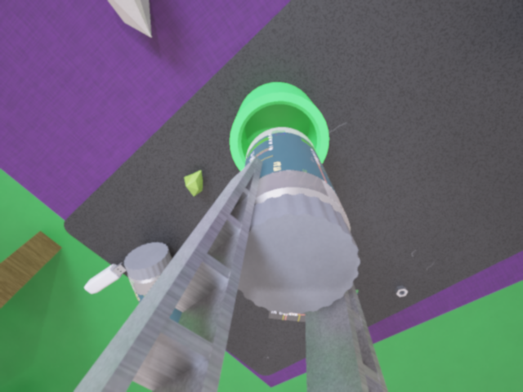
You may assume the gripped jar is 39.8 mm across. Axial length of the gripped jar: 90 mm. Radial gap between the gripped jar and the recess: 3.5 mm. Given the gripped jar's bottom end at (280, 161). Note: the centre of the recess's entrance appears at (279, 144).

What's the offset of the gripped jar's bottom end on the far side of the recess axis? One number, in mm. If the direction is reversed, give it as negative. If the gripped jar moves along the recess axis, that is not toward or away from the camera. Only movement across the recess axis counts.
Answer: +5.3

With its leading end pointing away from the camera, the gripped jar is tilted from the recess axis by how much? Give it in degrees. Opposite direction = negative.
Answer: 0

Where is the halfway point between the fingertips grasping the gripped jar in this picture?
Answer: (284, 204)

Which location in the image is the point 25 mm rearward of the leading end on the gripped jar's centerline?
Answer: (283, 179)

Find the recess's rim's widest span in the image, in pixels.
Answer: 77

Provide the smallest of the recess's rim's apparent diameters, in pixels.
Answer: 74

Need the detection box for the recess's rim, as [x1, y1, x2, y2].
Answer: [240, 104, 317, 179]

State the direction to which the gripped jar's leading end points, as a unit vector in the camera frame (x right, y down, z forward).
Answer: [0.01, -0.46, 0.89]

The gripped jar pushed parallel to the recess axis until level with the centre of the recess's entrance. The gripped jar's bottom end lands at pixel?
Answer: (279, 152)

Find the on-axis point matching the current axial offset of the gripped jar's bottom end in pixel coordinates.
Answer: (280, 152)
